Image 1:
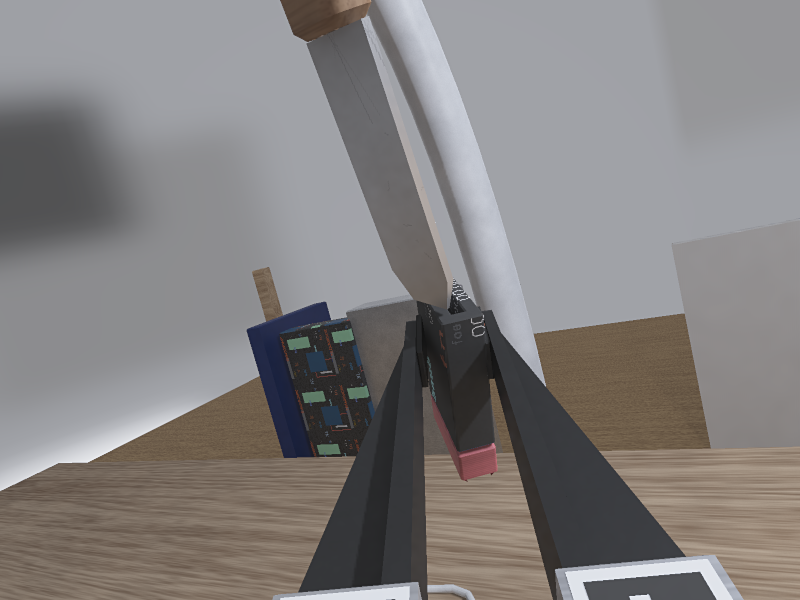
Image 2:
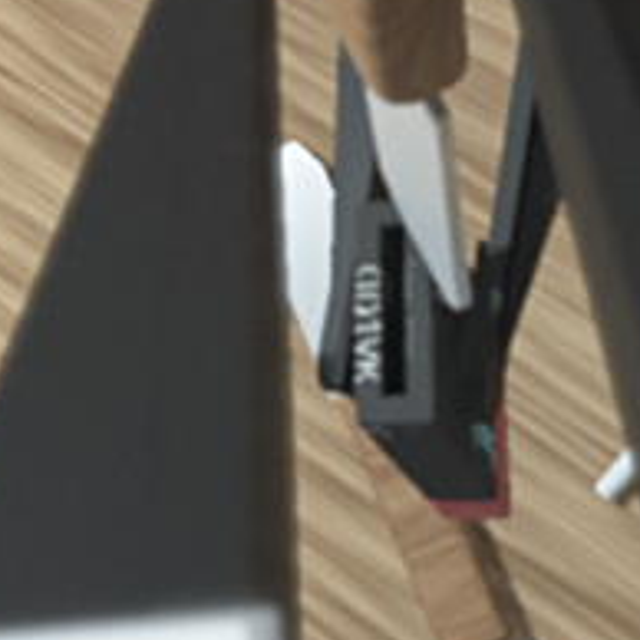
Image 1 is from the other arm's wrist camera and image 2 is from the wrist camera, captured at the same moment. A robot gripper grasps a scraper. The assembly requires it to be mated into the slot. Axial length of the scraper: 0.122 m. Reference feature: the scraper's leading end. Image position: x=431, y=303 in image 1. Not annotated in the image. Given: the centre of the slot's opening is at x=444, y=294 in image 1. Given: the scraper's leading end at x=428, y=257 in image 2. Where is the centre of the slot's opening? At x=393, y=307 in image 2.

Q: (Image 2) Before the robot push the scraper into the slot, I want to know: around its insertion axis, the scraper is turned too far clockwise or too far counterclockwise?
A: Too far counterclockwise
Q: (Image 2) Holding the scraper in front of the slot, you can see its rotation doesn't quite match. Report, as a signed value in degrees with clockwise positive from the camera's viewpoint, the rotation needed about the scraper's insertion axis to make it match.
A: +26.6 degrees
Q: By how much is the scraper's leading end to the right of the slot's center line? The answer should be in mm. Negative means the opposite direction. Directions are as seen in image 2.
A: +5
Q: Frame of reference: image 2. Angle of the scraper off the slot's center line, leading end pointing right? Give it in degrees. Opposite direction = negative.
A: -10.4
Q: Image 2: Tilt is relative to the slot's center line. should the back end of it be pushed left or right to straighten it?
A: left
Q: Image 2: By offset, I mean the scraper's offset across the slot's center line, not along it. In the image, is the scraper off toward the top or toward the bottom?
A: Top
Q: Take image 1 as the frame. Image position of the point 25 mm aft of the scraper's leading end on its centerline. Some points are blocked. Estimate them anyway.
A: x=396, y=205
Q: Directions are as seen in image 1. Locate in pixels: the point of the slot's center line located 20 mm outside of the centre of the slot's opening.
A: x=435, y=216
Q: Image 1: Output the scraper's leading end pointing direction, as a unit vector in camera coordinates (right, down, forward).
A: [0.32, 0.84, 0.44]
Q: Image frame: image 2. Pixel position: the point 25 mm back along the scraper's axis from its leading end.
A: x=416, y=177
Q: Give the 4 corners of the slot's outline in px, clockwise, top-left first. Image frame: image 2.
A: x=380, y=225, x=404, y=223, x=407, y=395, x=381, y=396
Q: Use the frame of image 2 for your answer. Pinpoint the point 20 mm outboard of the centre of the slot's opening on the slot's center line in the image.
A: x=351, y=250
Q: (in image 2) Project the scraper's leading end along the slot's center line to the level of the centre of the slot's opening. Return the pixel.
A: x=430, y=260
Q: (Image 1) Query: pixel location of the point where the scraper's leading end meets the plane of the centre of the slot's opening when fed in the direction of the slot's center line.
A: x=431, y=308
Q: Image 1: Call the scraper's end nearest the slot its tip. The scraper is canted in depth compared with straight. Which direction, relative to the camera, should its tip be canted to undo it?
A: Toward the camera
